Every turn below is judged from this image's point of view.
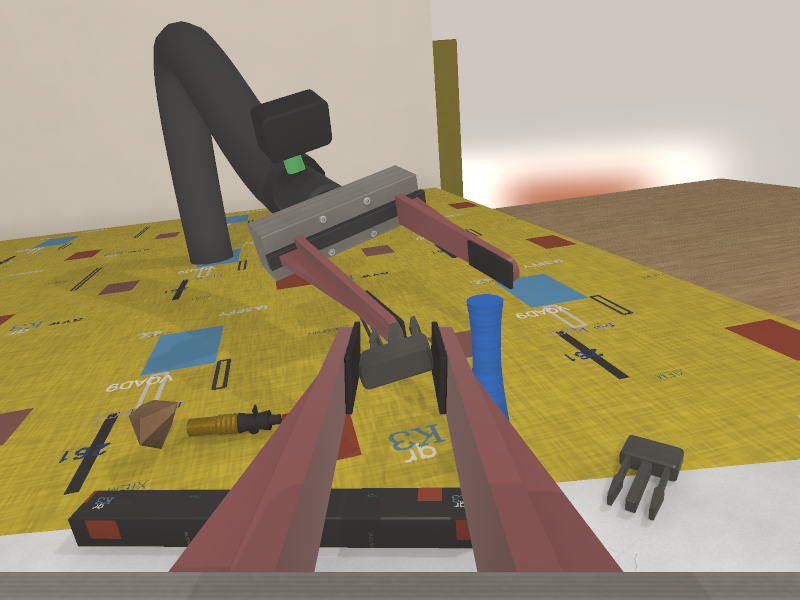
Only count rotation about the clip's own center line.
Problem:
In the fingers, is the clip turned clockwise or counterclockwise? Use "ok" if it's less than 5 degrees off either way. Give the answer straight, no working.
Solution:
counterclockwise
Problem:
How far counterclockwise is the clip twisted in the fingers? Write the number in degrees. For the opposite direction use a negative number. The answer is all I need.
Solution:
+18
